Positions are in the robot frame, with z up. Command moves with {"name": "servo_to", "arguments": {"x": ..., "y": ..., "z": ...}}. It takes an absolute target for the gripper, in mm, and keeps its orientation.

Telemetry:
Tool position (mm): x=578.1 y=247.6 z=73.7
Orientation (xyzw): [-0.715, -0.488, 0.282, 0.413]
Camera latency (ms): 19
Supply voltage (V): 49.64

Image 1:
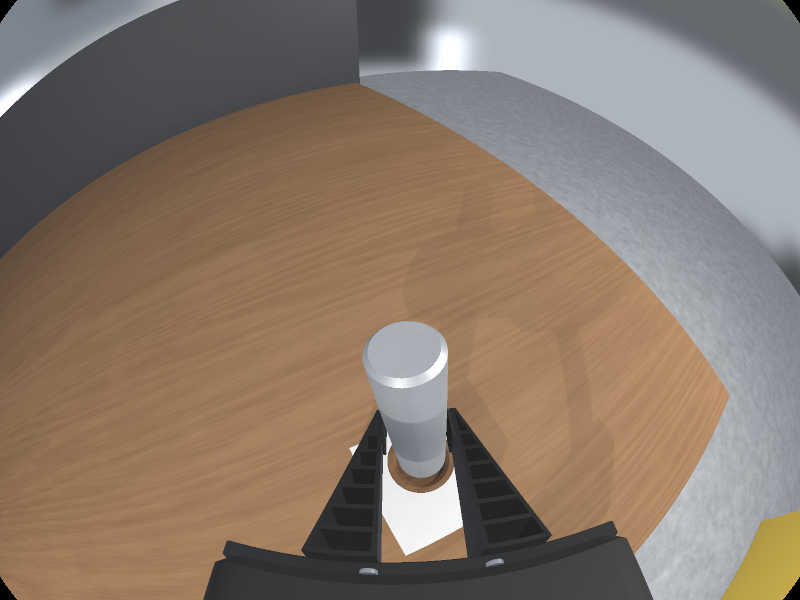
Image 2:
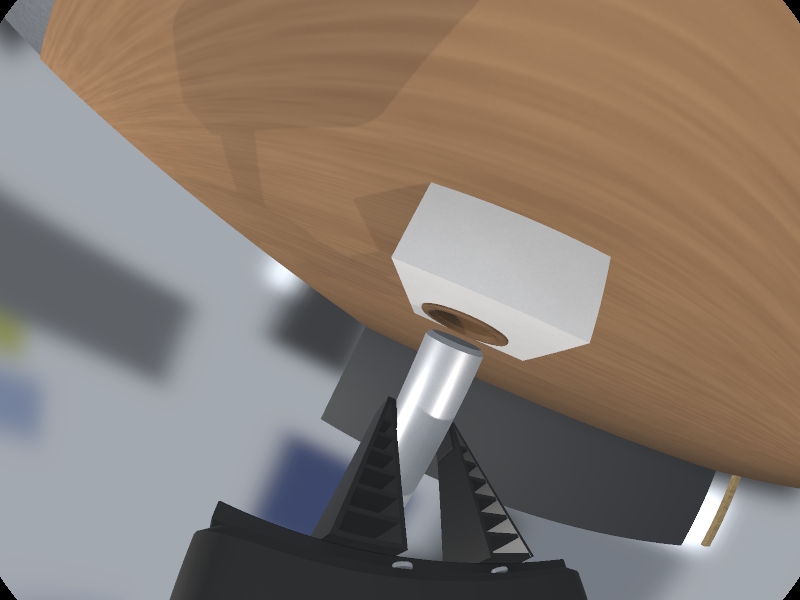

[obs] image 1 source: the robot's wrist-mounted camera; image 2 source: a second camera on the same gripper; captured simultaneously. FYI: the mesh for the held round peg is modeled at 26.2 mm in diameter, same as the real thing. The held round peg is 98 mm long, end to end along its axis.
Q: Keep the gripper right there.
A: {"name": "servo_to", "arguments": {"x": 578.1, "y": 247.6, "z": 73.7}}
